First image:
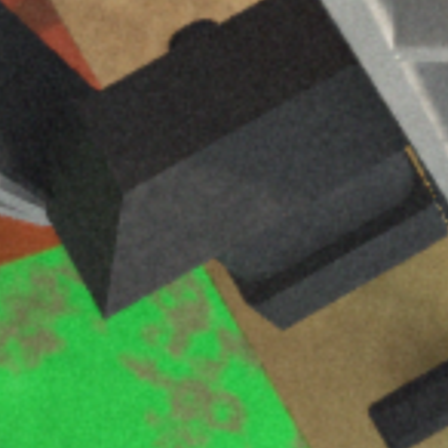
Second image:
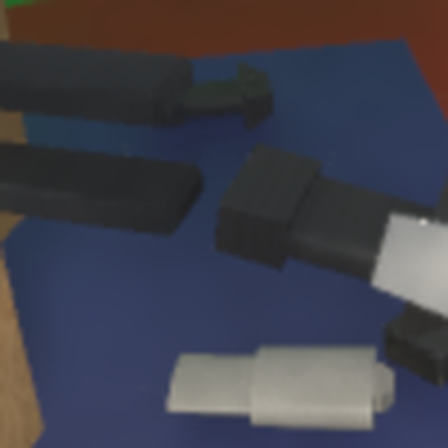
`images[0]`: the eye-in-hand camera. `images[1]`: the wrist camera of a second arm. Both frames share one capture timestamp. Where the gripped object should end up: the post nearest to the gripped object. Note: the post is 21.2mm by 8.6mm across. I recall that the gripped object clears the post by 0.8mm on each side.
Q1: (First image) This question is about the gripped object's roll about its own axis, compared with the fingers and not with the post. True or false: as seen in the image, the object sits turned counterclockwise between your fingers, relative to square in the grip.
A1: True

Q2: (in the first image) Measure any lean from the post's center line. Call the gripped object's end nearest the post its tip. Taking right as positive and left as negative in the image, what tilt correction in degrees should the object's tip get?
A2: -6°

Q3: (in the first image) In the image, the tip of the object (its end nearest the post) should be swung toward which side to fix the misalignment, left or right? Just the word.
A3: left

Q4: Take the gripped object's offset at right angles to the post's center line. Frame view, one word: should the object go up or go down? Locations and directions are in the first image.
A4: up

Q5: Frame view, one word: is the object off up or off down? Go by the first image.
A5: down

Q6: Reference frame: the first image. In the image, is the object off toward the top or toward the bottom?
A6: Bottom

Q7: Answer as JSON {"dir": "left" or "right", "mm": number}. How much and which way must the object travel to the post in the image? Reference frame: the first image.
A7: {"dir": "left", "mm": 0.9}

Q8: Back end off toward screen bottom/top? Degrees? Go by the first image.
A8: Toward screen top, 10°

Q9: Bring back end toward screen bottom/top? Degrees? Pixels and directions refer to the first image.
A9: Toward screen bottom, 10°

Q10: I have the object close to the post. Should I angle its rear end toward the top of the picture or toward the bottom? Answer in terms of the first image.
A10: Bottom
